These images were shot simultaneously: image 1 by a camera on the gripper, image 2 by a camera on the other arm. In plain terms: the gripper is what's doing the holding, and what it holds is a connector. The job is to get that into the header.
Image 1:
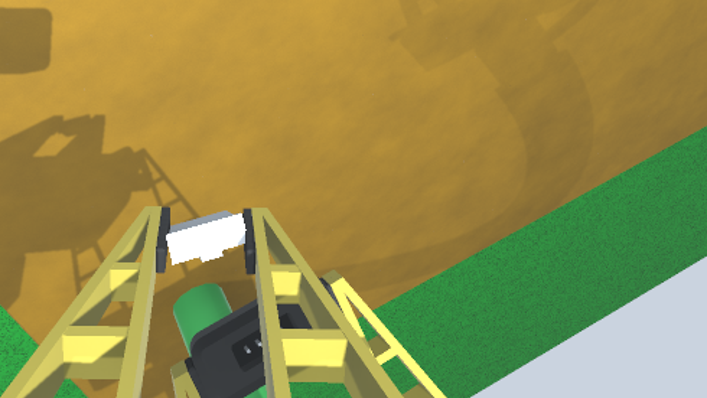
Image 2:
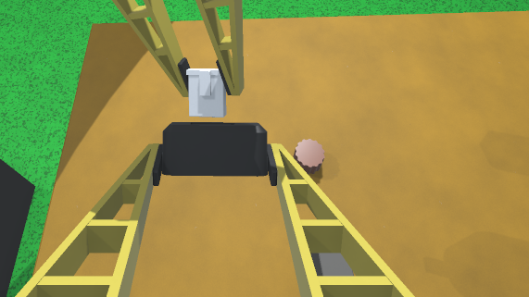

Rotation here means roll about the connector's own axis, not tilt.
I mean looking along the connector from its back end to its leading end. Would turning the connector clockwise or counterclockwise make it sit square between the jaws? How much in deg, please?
clockwise, 16°
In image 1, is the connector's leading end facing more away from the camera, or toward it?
away
